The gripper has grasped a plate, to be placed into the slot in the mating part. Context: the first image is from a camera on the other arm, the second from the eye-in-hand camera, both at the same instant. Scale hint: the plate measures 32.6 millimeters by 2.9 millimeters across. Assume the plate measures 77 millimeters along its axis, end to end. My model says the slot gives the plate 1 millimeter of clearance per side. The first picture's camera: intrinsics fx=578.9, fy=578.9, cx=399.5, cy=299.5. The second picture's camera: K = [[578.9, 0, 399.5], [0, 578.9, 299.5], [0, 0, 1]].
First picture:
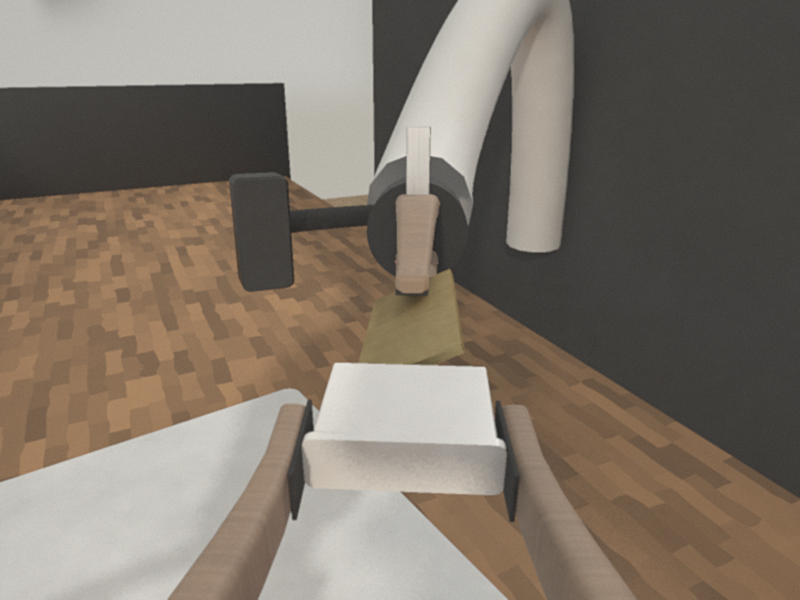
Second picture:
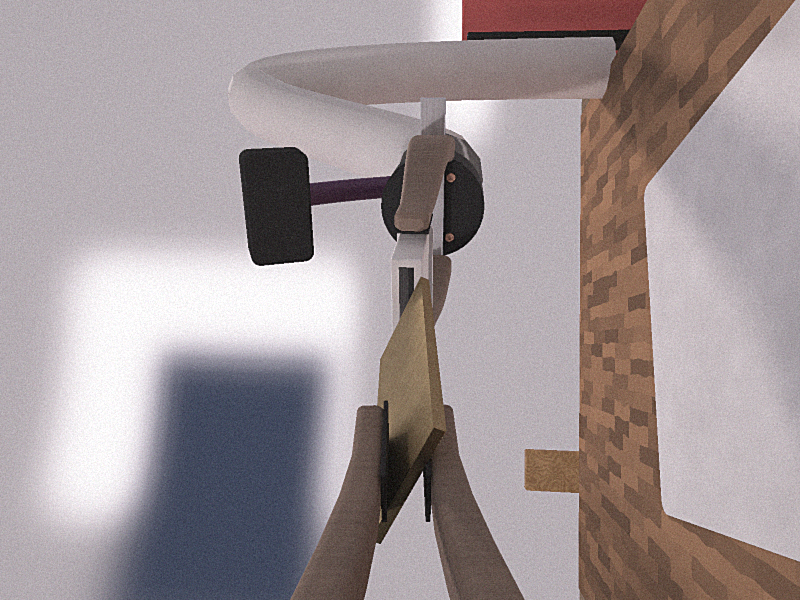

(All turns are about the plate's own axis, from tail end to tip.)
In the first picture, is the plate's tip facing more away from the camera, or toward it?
Toward
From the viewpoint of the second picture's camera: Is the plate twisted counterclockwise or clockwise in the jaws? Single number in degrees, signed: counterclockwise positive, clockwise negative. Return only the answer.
-24
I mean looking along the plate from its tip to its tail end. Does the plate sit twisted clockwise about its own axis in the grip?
No
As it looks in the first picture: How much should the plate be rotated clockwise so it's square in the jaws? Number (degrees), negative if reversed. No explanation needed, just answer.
24
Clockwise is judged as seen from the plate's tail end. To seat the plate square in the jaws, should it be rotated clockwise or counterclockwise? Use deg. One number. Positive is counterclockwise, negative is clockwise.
24
